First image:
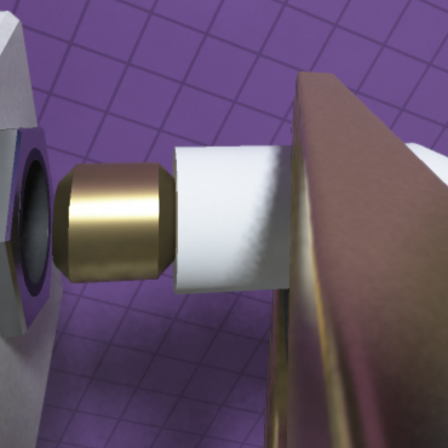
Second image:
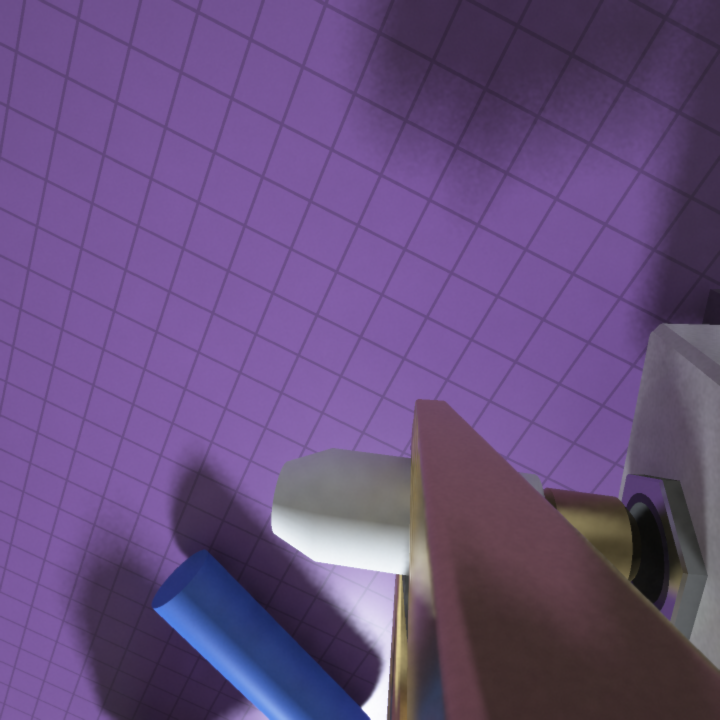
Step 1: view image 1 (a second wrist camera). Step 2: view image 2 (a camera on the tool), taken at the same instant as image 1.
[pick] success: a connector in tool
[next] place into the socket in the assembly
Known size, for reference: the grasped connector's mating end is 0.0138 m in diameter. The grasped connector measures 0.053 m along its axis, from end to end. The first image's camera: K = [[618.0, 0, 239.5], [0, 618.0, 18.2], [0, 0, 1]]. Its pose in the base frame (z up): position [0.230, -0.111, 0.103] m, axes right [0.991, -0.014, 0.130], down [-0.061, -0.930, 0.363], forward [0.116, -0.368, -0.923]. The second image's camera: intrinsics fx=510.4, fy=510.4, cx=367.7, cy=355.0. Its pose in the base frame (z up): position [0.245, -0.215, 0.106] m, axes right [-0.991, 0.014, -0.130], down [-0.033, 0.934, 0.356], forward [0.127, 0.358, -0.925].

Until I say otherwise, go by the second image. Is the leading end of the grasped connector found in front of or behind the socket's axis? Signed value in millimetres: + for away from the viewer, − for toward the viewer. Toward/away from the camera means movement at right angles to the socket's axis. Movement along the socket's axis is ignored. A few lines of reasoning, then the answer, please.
The second image: tip at [627, 545], socket at [643, 551]
The first image: tip at [57, 222], socket at [36, 219]
Let g be the gap along the axis, d the offset away from the second image's camera, and s the offset downward in the second image
s ≈ -0.6 mm
In the second image it looks 2.1 mm out along the axis: 0.94 g + 0.35 d = 2.1
In the first image it looks 0.6 mm across the axis (down is positive): -0.98 d - 0.21 s = 0.6
Solving: g = 2.4 mm, d = -0.5 mm
=> -0.5

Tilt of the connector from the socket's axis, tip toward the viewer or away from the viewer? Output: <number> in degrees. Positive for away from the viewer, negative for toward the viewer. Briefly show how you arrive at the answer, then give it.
Tip at [627, 545]
50 mm back along its center line: [299, 499]
If it were straight, that would be at [299, 520]
The difference has a component of 3.7 px toward the viewer
At about 1.49 px/mm, that's 3.7 / 1.49 = 2.5 mm
Its tail end leans asin(2.5 / 50) = 3° that way, so its tip points away from the viewer
=> 3

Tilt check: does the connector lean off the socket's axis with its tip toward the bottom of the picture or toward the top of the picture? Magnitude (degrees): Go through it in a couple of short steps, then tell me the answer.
Tip at [627, 545]
50 mm back along its center line: [299, 499]
If it were straight, that would be at [299, 520]
The difference has a component of 20.9 px toward the top of the picture
At about 6.55 px/mm, that's 20.9 / 6.55 = 3.2 mm
Its tail end leans asin(3.2 / 50) = 4° that way, so its tip points toward the bottom of the picture
=> 4 deg down
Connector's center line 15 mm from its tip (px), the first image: [182, 218]
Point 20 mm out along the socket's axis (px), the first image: [203, 203]
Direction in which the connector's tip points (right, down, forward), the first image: [-0.99, -0.01, -0.15]
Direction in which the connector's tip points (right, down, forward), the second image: [0.99, 0.11, -0.10]
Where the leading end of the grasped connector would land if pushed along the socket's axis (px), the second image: [644, 547]
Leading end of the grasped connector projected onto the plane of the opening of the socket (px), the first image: [37, 224]

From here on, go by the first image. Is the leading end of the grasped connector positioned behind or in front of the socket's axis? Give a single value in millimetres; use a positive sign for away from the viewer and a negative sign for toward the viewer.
0.5

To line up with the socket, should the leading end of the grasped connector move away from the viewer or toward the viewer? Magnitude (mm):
0.5 mm toward
